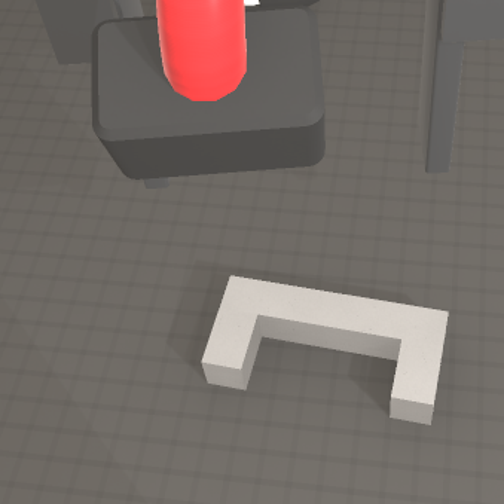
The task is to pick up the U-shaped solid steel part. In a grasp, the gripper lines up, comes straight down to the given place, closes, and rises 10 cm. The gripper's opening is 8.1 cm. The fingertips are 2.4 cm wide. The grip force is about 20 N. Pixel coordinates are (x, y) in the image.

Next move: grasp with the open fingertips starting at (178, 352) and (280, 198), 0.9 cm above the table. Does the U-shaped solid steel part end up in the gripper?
No
